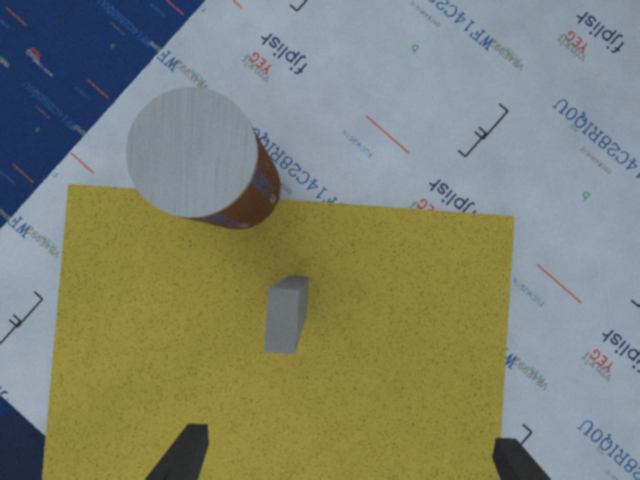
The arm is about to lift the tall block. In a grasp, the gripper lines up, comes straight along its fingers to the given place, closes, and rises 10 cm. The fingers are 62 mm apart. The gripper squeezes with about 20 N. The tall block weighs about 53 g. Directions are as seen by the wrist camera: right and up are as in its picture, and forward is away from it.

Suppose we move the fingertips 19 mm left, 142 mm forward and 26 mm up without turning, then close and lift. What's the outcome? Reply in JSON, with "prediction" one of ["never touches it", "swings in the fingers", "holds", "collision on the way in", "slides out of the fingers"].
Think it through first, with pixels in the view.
Open fingertips: (239, 271) and (355, 275)
Their height above the table: 106 mm
Way in: clear.
The fingers overlap it by 22 mm from their tips.
Width at the pads: 14 mm
Once gripped, the pads press on it head-on.
Weight: about 53 g
Center of mass: (291, 305)
The pads can hold that.
Answer: {"prediction": "holds"}

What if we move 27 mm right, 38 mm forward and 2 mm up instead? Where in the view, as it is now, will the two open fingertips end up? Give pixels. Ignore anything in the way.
(328, 374) and (534, 383)
